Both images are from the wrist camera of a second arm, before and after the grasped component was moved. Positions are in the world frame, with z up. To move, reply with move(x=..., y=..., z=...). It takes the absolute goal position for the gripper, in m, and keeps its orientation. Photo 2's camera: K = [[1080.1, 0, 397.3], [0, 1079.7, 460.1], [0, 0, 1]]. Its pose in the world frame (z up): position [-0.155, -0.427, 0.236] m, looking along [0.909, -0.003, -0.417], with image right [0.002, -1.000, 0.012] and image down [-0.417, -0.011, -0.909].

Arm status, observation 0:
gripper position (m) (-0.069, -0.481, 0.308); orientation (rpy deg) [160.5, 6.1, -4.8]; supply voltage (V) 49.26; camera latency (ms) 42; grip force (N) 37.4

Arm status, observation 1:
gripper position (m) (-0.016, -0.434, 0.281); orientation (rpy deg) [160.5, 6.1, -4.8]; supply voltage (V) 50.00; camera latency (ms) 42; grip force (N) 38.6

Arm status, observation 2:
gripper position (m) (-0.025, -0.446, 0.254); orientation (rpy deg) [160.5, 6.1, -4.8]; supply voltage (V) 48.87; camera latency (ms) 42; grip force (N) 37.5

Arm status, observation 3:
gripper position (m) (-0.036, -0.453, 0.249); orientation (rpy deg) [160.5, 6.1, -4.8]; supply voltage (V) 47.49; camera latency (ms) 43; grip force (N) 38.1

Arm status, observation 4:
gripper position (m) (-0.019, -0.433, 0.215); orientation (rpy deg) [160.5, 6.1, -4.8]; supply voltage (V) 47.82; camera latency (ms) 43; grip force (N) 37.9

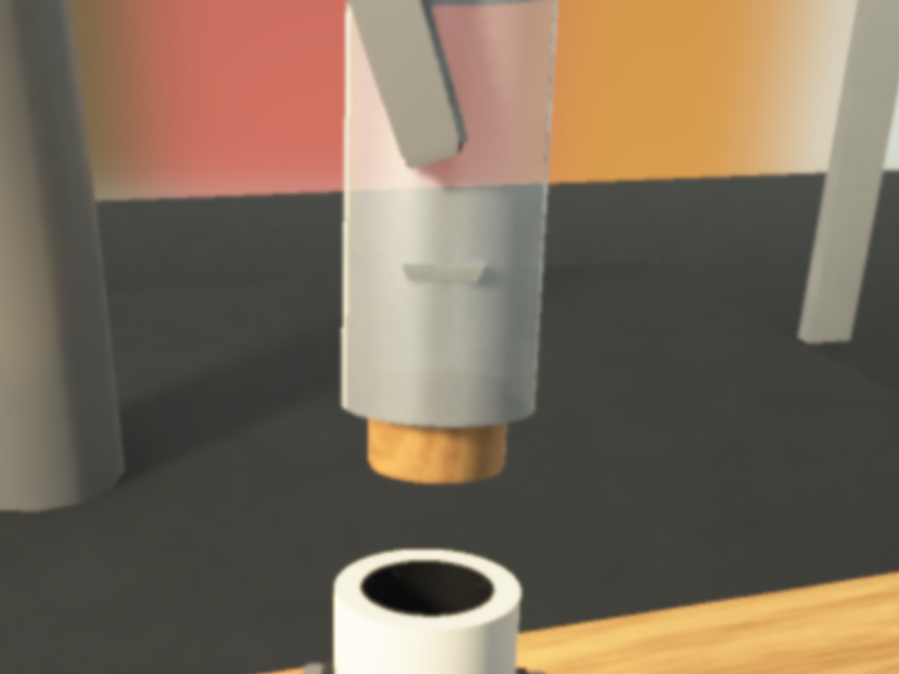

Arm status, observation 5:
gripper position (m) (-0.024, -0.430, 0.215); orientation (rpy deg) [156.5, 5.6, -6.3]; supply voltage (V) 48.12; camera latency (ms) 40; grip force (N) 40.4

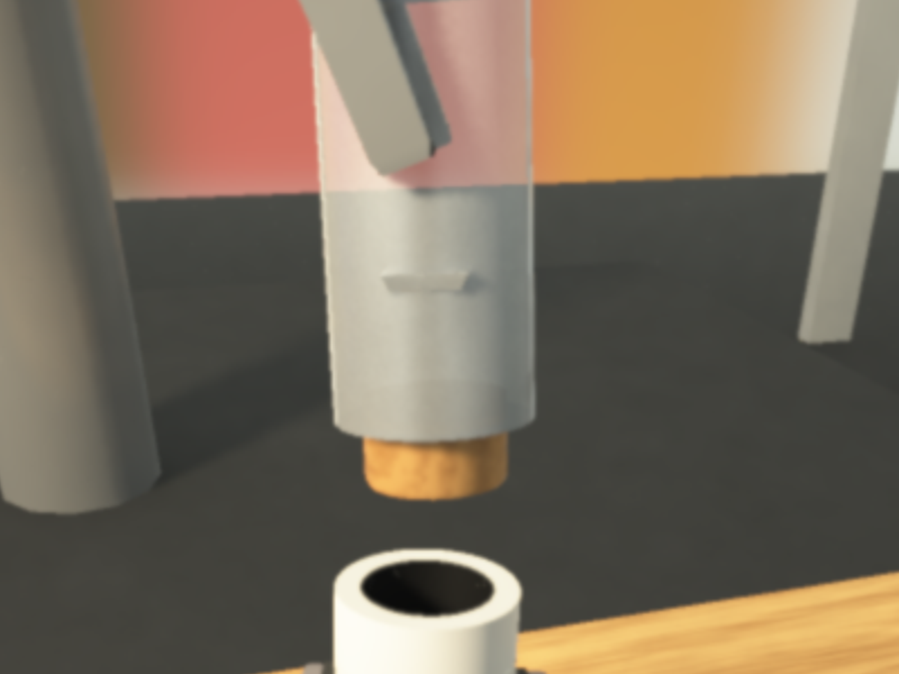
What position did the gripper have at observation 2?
(-0.025, -0.446, 0.254)

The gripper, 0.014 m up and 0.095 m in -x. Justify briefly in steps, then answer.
Now at (-0.024, -0.430, 0.215)
Move by (-0.095, 0.000, 0.014)
x: -0.024 - 0.095 = -0.119
y: -0.430 + 0.000 = -0.430
z: 0.215 + 0.014 = 0.229
Final answer: move(x=-0.119, y=-0.430, z=0.229)
